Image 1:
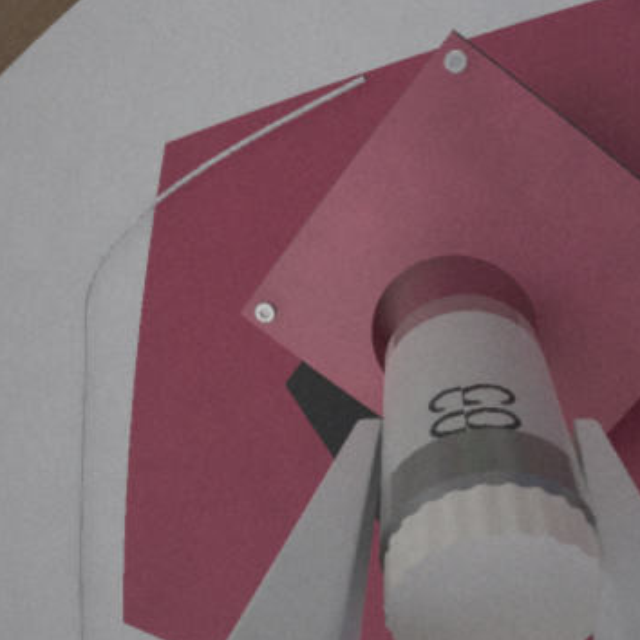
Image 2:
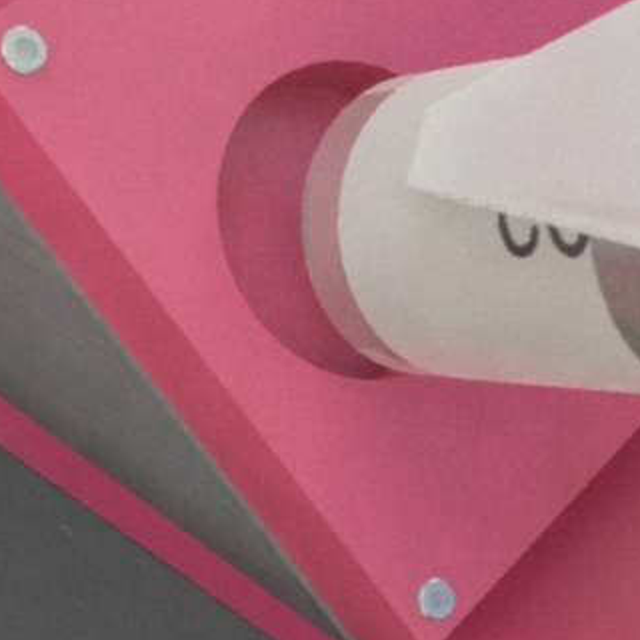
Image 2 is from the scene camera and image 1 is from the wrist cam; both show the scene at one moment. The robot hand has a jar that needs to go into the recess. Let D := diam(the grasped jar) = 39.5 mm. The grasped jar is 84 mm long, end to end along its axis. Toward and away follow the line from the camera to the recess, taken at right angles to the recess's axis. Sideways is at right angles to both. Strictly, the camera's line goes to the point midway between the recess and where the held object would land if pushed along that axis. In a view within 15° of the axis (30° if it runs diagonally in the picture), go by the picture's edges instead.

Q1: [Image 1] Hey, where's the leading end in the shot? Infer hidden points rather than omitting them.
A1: (463, 360)
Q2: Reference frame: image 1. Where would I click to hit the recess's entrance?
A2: (454, 335)
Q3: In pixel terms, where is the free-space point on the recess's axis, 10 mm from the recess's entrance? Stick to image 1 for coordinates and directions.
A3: (453, 349)
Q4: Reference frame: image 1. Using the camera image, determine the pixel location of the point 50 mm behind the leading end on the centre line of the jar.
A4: (480, 486)
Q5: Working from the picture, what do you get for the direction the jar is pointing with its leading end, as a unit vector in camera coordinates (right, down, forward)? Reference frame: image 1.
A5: [-0.08, -0.32, 0.95]
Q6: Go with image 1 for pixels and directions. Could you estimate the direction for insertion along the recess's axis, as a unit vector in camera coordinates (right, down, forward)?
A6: [0.01, -0.18, 0.98]
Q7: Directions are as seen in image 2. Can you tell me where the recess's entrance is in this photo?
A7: (363, 219)
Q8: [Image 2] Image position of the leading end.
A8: (419, 226)
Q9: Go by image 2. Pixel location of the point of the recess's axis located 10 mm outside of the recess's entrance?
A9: (400, 206)
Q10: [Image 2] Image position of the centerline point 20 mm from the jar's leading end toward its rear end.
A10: (512, 222)
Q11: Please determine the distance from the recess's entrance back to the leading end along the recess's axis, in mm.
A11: 12 mm
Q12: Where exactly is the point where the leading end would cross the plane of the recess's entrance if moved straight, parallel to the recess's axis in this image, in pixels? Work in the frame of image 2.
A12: (375, 241)
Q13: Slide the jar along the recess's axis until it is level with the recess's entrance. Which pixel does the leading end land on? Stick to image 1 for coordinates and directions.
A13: (463, 344)
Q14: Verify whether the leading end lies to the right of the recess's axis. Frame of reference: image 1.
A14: Yes
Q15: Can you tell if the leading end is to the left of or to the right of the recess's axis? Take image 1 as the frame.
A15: Right
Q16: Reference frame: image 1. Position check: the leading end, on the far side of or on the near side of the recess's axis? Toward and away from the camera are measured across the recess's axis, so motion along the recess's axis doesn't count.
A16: Far side
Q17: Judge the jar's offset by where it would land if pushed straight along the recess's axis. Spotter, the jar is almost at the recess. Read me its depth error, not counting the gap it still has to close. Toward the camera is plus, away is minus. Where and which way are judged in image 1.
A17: -2 mm
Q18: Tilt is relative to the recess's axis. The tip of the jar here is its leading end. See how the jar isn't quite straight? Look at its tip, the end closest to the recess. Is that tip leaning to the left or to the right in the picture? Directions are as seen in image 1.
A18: Left
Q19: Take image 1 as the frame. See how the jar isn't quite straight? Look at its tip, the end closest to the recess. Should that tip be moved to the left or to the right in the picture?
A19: Right
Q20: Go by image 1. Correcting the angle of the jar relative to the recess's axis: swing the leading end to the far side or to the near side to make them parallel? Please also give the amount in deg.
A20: Far side, 8°
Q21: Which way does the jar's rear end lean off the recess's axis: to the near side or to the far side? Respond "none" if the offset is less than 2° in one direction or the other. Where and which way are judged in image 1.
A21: Far side
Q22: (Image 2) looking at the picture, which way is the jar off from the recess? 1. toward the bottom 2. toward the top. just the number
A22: 1
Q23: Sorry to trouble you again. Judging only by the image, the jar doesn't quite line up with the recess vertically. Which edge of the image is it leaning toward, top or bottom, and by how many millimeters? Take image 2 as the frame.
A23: Bottom, 3 mm
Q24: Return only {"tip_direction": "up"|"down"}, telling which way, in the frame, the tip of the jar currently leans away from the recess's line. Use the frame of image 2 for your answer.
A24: {"tip_direction": "up"}
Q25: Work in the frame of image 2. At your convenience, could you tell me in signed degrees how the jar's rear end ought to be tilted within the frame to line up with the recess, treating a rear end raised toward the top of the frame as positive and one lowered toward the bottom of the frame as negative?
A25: +10°
